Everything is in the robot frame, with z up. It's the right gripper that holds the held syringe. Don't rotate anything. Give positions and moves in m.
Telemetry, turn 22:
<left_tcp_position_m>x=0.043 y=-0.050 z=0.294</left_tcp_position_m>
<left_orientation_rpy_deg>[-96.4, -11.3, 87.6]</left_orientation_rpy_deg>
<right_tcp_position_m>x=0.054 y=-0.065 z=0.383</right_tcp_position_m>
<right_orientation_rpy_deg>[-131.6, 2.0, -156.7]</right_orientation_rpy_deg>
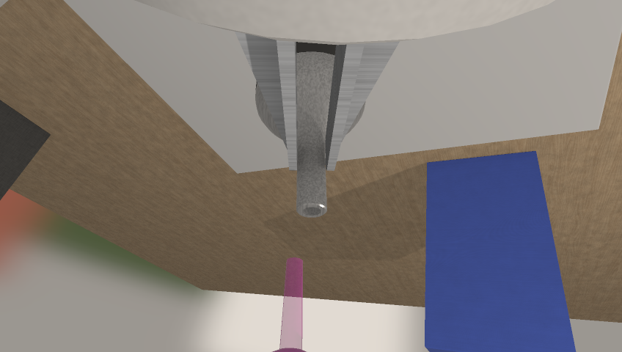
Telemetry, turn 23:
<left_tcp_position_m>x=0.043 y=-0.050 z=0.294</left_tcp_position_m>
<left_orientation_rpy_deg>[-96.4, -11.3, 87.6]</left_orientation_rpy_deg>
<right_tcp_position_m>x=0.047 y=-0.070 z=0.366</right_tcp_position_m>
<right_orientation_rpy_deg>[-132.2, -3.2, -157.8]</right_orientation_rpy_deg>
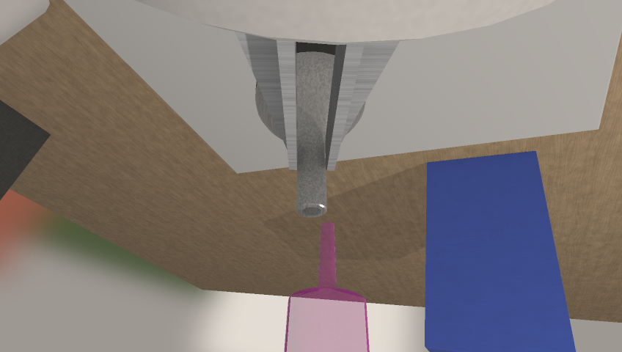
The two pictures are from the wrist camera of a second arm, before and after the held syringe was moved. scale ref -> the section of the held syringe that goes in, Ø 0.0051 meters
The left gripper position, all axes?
x=0.043 y=-0.050 z=0.294
